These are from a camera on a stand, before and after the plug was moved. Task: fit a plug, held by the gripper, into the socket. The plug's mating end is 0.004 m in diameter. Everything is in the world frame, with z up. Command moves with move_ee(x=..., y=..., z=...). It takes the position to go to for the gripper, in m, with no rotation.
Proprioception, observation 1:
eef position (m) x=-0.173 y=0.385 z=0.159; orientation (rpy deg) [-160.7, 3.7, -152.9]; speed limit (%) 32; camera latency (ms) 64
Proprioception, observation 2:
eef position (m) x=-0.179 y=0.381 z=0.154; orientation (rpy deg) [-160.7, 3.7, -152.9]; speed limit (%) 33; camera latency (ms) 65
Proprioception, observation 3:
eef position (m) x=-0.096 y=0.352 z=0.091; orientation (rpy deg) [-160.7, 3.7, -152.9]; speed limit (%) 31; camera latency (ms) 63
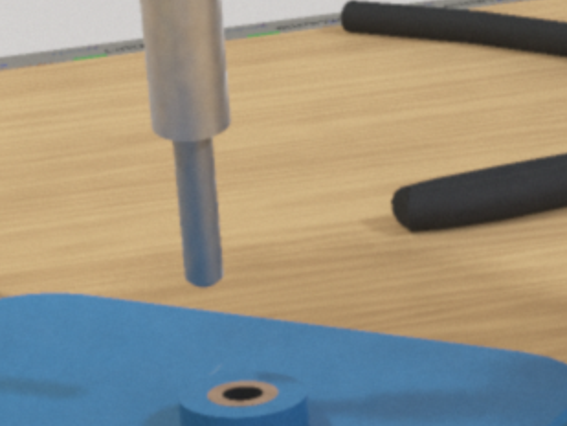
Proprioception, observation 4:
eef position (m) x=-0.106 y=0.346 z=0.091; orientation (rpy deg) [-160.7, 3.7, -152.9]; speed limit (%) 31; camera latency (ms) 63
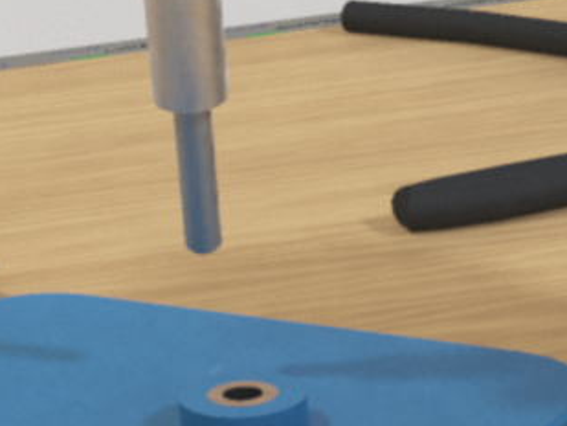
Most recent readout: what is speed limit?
31%
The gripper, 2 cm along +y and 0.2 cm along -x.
move_ee(x=-0.108, y=0.366, z=0.091)
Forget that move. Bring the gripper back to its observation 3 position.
move_ee(x=-0.096, y=0.352, z=0.091)
